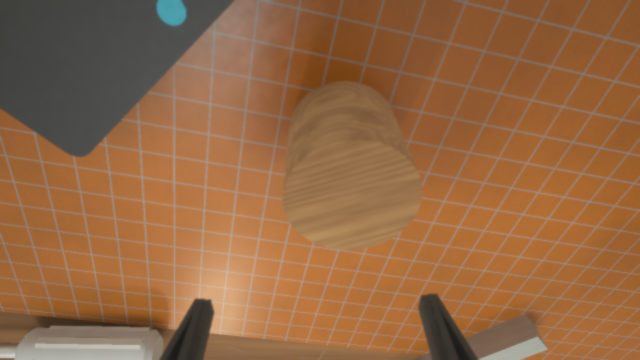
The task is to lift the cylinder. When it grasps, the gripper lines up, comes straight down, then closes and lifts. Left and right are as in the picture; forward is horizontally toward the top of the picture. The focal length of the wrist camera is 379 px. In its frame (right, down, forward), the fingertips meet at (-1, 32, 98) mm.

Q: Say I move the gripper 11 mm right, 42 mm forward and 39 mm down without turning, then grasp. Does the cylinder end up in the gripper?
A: No.

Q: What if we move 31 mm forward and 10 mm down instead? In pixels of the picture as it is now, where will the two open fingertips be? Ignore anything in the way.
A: (201, 185) and (428, 181)

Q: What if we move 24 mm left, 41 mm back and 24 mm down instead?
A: (179, 318) and (322, 315)

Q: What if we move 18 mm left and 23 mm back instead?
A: (162, 356) and (344, 352)

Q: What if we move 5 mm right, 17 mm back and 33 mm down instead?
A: (253, 254) and (402, 252)

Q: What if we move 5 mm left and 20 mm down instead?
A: (209, 249) and (386, 246)
